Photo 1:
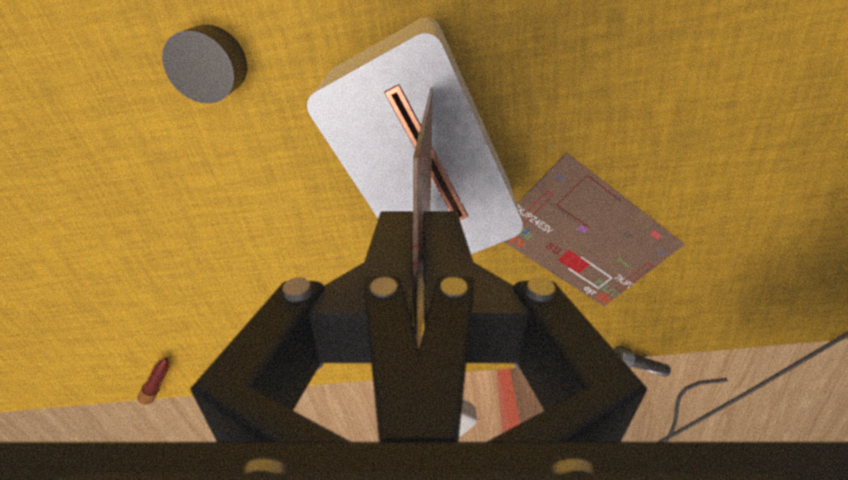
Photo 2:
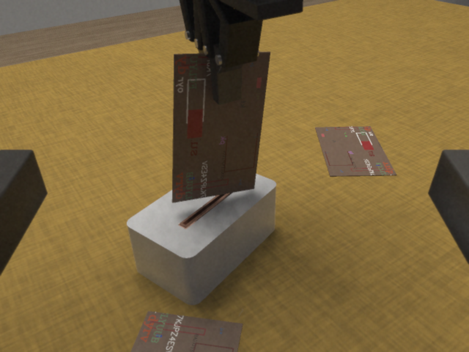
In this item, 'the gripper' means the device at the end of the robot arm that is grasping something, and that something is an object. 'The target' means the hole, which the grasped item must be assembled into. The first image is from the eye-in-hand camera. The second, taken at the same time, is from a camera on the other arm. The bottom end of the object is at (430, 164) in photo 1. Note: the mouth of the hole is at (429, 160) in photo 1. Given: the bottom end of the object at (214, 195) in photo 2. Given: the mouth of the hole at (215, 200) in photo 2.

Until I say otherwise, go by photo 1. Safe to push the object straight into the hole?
No. Swing the object's tail end 8 deg away from the viewer, pivoting on its leading end. Turn it 27 deg anticlockwise, as seen from its tail end. Then guide it straight in.
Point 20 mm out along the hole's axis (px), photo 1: (429, 184)
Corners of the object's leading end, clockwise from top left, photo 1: (430, 91), (432, 91), (430, 227), (427, 227)
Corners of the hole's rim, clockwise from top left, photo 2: (182, 223), (240, 178), (243, 180), (185, 224)
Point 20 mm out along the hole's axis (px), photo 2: (213, 173)
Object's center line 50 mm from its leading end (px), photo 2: (220, 118)
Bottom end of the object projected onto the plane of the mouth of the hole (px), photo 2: (215, 200)
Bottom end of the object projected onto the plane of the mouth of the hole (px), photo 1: (430, 160)
